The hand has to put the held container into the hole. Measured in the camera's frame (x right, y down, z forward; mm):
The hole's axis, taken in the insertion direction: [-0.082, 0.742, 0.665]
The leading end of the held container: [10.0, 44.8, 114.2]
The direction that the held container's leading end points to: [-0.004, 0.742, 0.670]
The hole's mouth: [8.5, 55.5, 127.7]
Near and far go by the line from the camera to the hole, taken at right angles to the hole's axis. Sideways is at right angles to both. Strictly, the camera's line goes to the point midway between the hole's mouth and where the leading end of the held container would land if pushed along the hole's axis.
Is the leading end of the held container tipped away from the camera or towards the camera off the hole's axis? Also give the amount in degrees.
Away, 2°
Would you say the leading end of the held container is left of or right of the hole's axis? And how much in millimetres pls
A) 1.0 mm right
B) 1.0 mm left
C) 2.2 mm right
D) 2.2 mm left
A
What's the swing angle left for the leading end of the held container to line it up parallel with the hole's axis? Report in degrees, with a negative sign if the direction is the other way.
+4
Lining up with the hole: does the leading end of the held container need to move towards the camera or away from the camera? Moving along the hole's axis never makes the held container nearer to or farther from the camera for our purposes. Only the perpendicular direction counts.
Away
